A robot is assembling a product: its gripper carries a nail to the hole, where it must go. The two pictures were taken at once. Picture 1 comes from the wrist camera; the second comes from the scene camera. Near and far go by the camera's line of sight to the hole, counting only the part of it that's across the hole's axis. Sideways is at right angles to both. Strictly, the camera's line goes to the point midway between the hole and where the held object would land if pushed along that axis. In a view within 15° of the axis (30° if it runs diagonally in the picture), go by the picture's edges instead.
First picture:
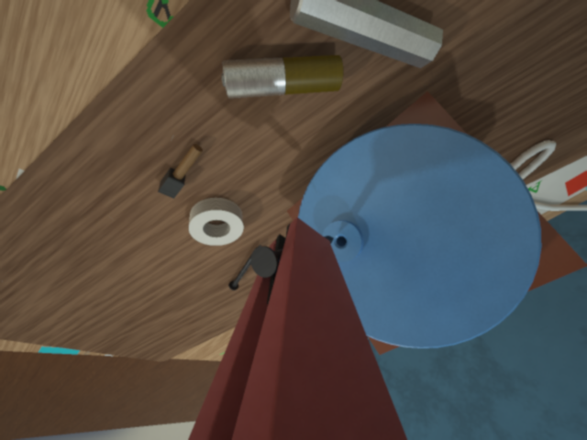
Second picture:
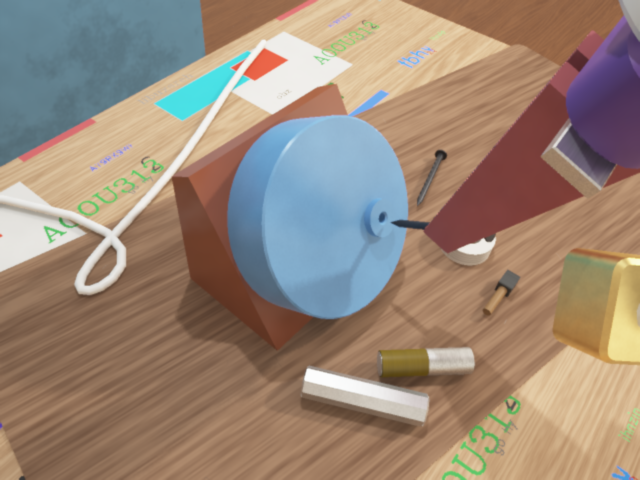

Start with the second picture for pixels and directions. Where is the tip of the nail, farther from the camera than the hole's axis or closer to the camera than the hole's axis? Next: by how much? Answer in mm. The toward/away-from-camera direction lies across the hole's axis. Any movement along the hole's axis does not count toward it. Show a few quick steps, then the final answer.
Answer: The second picture: tip at (390, 222), hole at (383, 218)
The first picture: tip at (333, 238), hole at (340, 241)
Let g be the gap along the axis, d the offset away from the second picture's camera, and s the offset downward in the second picture
s ≈ 1.9 mm
In the second picture it looks 4.3 mm out along the axis: 0.76 g + 0.65 d = 4.3
In the first picture it looks 2.8 mm out along the axis: 0.34 g + 0.86 d - 0.37 s = 2.8
Solving: g = 3.3 mm, d = 2.8 mm
Final answer: 2.8 mm farther
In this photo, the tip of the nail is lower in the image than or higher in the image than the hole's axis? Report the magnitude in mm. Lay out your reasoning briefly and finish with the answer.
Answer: Tip at (390, 222), hole at (383, 218)
Gap along the axis ≈ 3.3 mm
Pushed straight in, it lands at (386, 222)
Its miss has a component of 3.5 px down in the image
Scale that way ≈ 1.83 px/mm
Offset = 3.5 / 1.83 = 1.9 mm
Final answer: 1.9 mm lower
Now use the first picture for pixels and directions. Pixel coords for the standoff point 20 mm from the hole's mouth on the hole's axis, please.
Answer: (326, 247)
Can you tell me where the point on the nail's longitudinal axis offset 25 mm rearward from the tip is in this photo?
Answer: (312, 245)
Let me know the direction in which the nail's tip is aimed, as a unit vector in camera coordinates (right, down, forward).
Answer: [0.48, -0.06, 0.88]
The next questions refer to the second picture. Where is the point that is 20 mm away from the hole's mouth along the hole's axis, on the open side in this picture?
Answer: (412, 220)
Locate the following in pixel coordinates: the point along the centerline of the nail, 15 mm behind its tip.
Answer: (412, 224)
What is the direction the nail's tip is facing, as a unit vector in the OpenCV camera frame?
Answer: [-0.67, -0.10, 0.73]
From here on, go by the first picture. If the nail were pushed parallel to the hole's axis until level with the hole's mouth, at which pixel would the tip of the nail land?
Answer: (335, 237)
